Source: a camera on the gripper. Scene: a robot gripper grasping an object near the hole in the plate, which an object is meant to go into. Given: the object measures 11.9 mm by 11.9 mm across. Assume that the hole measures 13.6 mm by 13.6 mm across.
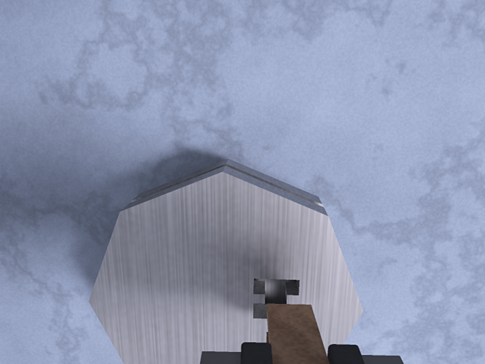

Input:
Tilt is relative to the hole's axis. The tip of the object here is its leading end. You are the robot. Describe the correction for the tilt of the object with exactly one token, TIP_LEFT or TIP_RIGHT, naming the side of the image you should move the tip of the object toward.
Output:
TIP_RIGHT
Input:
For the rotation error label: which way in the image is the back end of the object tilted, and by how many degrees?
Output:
Right, 2°
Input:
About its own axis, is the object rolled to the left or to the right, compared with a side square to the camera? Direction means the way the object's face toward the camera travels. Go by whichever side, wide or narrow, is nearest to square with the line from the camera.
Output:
Right
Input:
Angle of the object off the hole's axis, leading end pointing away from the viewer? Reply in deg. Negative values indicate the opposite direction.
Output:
4
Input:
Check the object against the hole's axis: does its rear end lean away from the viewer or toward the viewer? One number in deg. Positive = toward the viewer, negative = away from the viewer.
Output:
4
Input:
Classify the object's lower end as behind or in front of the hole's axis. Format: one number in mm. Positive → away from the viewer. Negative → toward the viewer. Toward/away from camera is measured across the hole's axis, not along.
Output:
1.2
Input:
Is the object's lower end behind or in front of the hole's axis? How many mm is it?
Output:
Behind, 1.2 mm
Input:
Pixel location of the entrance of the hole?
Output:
(275, 299)
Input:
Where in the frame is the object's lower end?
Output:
(288, 324)
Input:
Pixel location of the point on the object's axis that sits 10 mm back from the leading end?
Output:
(292, 347)
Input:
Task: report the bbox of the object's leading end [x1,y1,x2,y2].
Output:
[266, 303, 310, 344]
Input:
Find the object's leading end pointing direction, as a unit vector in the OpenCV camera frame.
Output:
[0.02, -0.19, 0.98]
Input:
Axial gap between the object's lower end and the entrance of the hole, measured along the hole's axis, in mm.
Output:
10.4 mm
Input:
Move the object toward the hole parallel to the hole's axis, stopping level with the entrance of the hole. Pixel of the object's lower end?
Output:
(285, 302)
